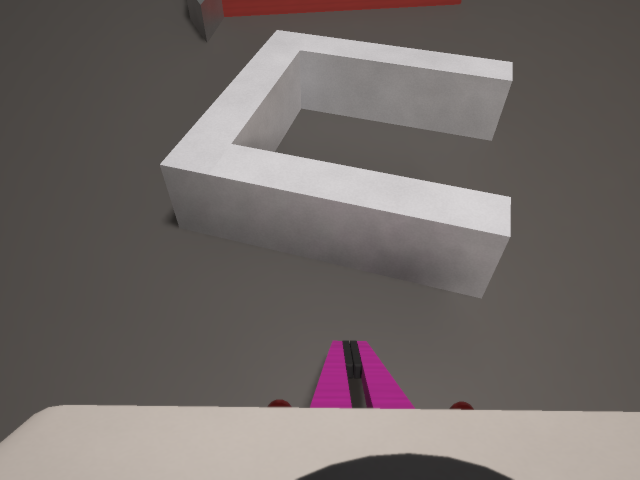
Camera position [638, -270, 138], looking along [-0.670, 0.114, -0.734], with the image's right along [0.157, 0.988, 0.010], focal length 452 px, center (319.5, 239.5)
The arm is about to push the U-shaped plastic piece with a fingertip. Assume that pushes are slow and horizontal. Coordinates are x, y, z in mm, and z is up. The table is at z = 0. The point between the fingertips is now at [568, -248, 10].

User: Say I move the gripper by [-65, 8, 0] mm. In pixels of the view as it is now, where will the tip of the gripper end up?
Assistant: [337, 205]

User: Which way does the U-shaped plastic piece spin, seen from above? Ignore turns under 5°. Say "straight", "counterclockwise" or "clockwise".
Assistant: straight
